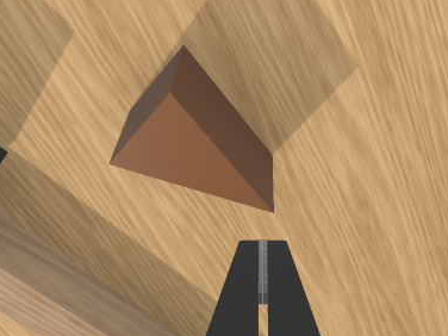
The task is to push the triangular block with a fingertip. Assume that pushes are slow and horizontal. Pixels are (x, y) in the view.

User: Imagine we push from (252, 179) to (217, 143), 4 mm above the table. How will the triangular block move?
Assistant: It slides, and turns counterclockwise by about 20° (seen from above).
